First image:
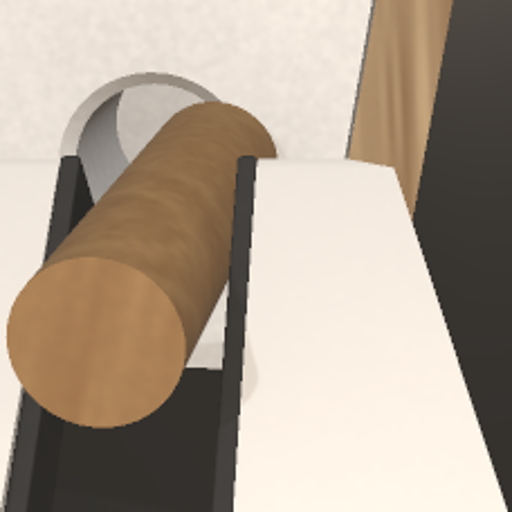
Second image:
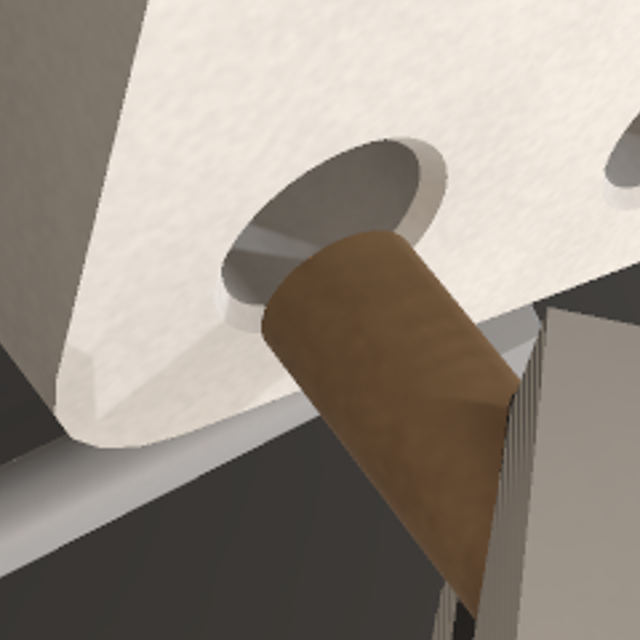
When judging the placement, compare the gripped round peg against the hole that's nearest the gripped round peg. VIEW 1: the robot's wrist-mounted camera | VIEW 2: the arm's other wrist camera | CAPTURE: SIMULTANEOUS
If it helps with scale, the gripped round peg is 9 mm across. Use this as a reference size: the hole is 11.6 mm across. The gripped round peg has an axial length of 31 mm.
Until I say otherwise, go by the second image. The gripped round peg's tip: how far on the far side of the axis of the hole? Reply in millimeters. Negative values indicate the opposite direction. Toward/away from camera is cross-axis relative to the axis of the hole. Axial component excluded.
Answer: 4.1
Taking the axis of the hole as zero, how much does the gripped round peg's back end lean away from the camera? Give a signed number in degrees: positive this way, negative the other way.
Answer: -4
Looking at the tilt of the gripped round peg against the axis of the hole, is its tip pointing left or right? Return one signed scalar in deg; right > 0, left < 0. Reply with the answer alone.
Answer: 1
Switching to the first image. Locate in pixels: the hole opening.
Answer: [154, 167]
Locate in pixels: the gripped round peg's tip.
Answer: [215, 163]
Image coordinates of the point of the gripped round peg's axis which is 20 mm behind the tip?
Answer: [149, 263]
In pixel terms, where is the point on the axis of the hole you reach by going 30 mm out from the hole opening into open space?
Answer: [45, 308]
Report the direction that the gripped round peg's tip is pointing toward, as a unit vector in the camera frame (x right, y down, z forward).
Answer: [0.06, -0.23, 0.97]
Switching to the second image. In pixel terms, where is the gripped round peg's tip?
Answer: [338, 293]
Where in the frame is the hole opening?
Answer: [335, 238]
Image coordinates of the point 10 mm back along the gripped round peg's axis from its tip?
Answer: [445, 429]
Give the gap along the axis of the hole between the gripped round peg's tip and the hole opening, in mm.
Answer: 0.5
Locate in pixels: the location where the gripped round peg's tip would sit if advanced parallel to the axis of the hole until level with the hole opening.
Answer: [333, 287]
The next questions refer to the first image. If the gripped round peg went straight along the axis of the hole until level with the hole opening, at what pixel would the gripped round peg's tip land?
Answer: [216, 161]
